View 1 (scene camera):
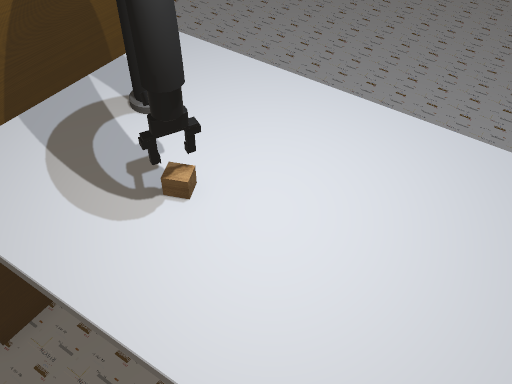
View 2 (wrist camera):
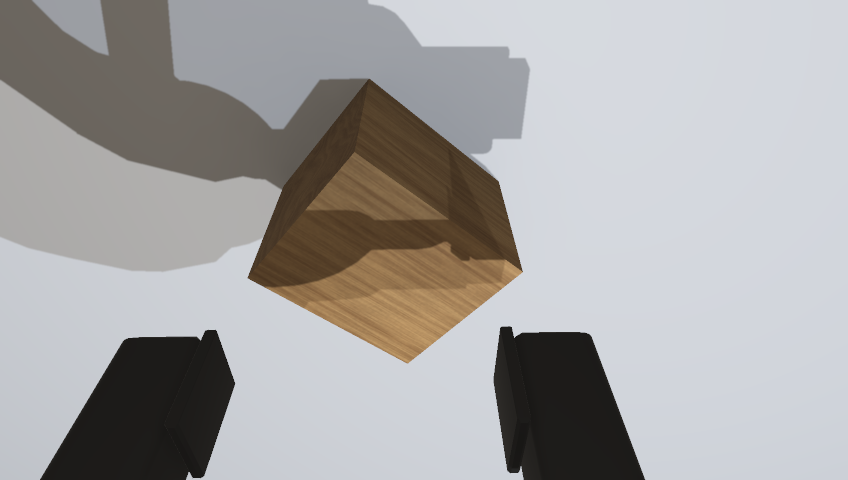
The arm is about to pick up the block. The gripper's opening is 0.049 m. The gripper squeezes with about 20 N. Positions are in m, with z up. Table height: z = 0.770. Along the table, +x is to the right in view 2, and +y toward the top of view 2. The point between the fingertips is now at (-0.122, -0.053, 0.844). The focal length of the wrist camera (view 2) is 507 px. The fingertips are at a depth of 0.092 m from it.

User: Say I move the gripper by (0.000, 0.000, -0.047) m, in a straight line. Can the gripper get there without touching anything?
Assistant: No

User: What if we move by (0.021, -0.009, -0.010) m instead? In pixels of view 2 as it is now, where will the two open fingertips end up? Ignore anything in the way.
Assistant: (354, 347) and (587, 344)

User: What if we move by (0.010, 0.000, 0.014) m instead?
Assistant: (264, 426) and (569, 421)

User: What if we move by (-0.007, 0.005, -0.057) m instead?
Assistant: (261, 175) and (445, 174)

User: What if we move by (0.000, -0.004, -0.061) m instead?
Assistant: (293, 196) and (466, 194)

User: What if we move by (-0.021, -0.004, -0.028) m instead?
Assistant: (174, 273) and (386, 271)

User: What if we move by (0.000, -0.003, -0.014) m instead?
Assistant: (251, 313) and (485, 310)

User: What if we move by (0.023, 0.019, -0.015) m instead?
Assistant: (352, 223) and (618, 221)

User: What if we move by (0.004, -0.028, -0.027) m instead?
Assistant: (299, 346) and (489, 344)
